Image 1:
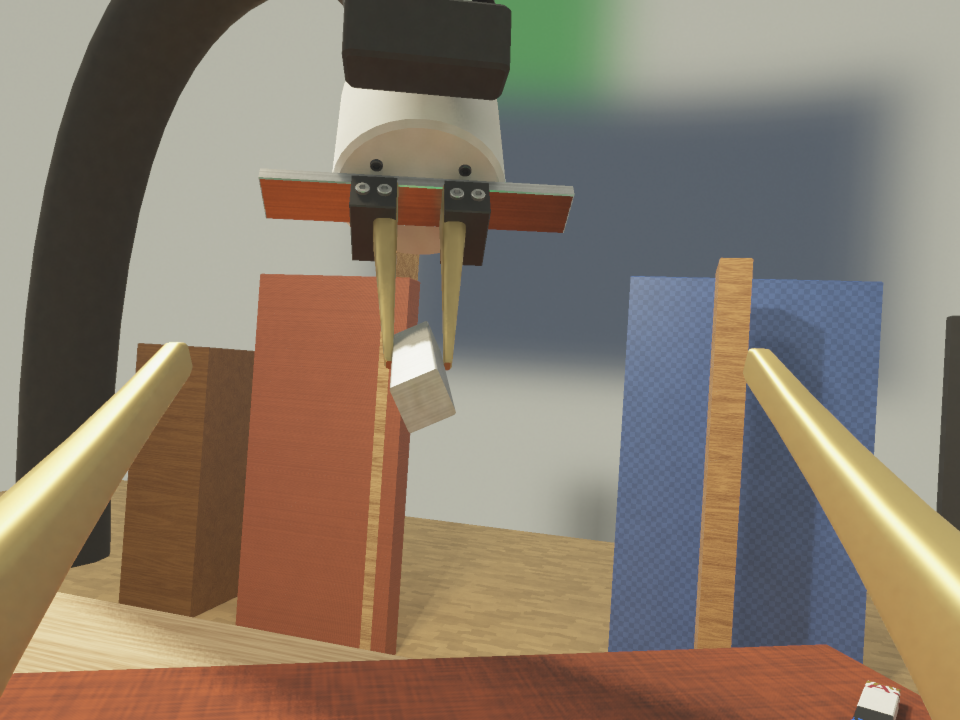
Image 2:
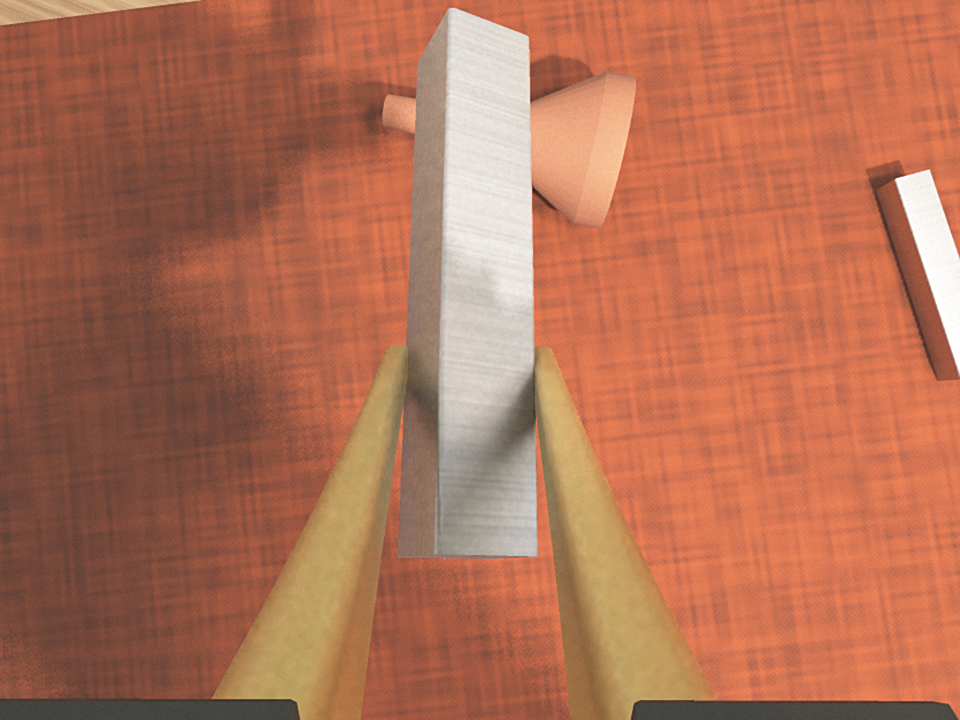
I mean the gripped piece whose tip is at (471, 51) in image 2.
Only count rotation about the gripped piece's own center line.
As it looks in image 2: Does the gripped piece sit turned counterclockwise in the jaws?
No

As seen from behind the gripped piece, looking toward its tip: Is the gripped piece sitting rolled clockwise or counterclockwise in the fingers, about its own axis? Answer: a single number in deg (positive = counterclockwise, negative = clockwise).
-25

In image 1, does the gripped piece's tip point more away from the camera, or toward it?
Toward

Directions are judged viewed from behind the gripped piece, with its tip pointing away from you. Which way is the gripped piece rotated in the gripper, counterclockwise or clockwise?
Clockwise
